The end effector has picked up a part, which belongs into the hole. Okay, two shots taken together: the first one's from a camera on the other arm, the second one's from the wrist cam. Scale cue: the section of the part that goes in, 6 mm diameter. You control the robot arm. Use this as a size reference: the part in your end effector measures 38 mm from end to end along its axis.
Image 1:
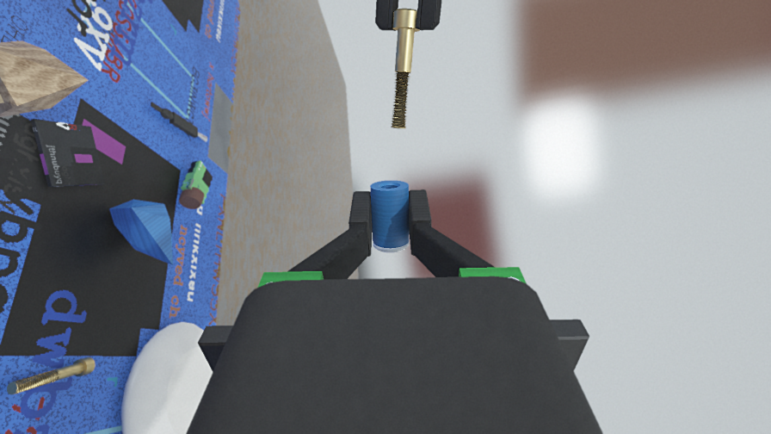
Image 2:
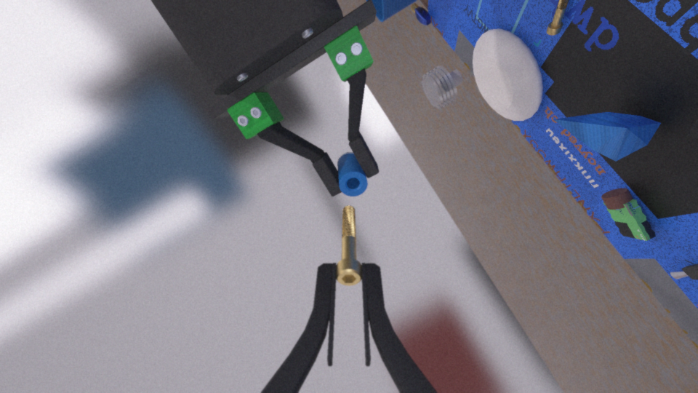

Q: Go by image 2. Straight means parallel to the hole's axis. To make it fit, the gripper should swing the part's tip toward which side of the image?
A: Left
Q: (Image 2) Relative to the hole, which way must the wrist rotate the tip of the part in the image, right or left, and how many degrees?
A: Left, 5 degrees
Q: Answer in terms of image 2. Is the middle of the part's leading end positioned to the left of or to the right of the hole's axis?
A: Left
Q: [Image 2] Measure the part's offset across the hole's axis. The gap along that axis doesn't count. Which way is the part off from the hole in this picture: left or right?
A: left
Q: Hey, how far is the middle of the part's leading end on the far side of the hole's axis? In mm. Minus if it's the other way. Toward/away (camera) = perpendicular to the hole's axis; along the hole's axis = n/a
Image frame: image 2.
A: 0.2
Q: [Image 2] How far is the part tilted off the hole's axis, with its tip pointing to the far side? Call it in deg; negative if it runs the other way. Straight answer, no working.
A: -4
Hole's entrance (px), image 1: [389, 185]
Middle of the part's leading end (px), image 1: [398, 127]
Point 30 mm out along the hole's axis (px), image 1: [387, 106]
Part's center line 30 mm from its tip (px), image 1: [405, 38]
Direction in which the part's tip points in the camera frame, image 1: [-0.07, 0.94, 0.33]
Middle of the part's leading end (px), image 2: [348, 210]
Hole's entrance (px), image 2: [353, 184]
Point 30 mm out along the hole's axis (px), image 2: [359, 218]
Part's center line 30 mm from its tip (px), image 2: [348, 260]
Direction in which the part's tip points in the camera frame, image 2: [0.00, -0.60, 0.80]
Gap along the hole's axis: 22.3 mm
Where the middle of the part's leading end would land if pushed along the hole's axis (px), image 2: [345, 185]
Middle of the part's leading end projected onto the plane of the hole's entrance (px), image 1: [399, 186]
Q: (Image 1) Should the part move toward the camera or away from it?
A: away
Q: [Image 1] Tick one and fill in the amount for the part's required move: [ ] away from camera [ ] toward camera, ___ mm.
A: Away from camera, 1.3 mm
